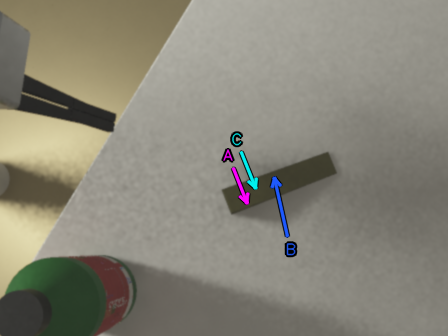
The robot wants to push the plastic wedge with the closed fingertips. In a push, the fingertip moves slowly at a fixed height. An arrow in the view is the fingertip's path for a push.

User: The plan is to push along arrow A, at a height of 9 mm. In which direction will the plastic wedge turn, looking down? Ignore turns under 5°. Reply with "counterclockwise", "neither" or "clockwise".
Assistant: counterclockwise
